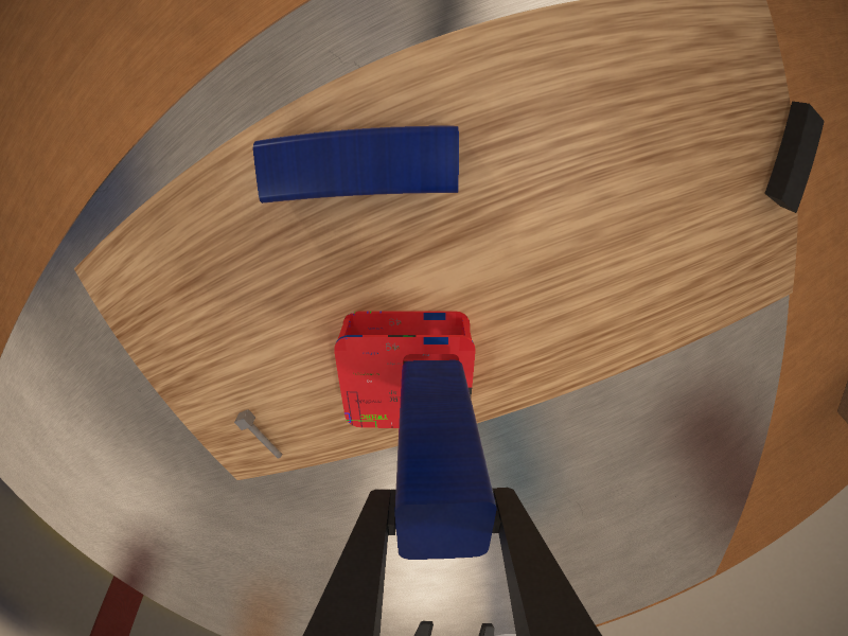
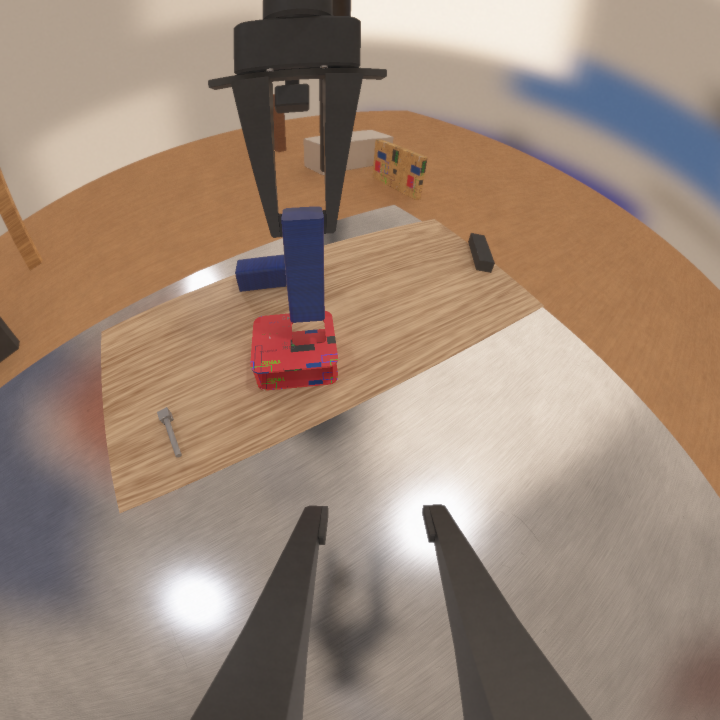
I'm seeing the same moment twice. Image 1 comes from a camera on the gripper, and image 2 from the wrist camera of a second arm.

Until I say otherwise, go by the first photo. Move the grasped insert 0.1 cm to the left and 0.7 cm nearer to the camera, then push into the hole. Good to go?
Not yet. That move goes the wrong way. Swing the grasped insert's tail end 8° further from the camera, pivoting on its leading end. Move the grasped insert 0.1 cm to the left and 0.7 cm further from the camera. Then slide it straight in.
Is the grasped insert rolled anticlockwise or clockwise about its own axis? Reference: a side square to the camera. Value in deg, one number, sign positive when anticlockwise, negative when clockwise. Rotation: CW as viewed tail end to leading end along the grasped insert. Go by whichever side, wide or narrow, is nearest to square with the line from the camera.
-5
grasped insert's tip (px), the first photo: (432, 386)
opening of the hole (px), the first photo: (431, 376)
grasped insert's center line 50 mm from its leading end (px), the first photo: (438, 451)
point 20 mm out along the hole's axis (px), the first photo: (431, 400)
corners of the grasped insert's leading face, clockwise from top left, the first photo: (401, 360), (463, 359), (460, 410), (403, 411)
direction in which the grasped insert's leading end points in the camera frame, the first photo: [-0.02, -0.36, 0.93]
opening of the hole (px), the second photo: (308, 331)
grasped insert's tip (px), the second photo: (307, 311)
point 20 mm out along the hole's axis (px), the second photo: (307, 315)
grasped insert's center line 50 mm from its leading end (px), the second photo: (304, 261)
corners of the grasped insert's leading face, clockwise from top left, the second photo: (290, 303), (322, 301), (325, 320), (290, 323)
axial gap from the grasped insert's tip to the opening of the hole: 1.8 cm
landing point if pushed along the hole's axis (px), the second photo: (308, 325)
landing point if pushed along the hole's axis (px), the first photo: (431, 365)
